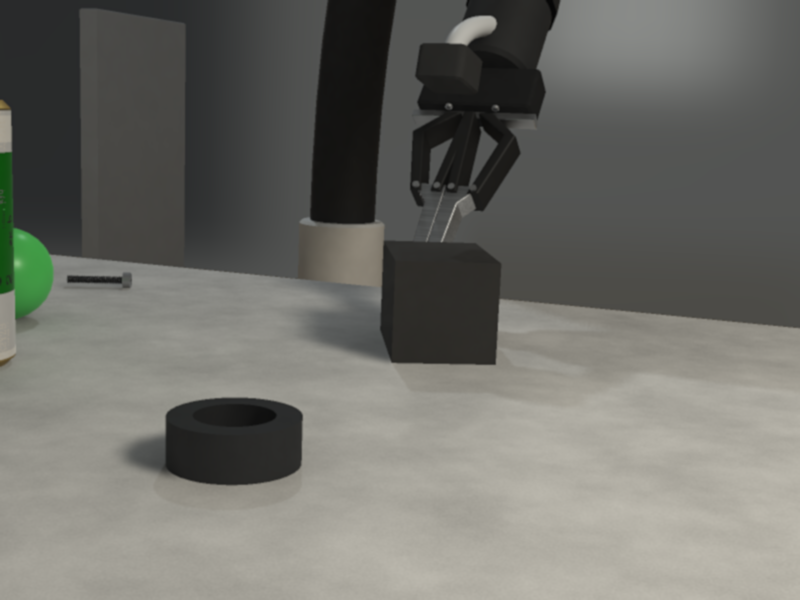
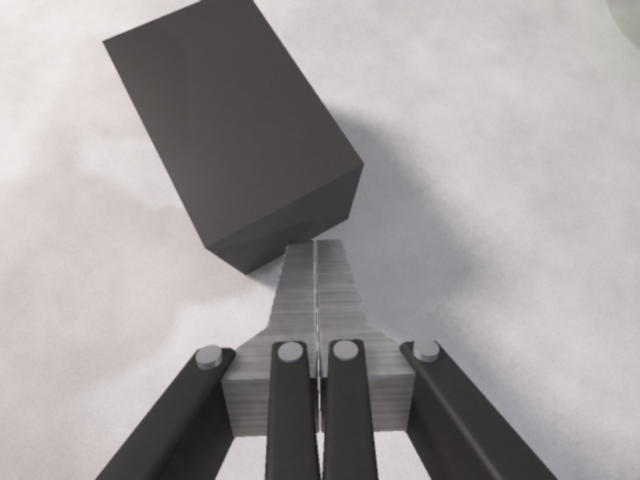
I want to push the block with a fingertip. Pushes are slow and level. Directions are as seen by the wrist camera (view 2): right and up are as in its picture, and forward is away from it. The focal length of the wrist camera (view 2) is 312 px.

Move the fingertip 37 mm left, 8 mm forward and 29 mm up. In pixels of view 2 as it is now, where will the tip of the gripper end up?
(220, 182)

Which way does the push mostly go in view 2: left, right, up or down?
left

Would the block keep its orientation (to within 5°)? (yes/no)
no

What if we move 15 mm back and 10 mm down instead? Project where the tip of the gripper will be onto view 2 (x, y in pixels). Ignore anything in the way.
(314, 294)

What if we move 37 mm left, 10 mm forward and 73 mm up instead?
(221, 71)

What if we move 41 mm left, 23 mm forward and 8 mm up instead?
(221, 238)

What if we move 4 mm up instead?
(314, 249)

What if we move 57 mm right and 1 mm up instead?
(473, 256)

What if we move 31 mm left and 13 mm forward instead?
(239, 258)
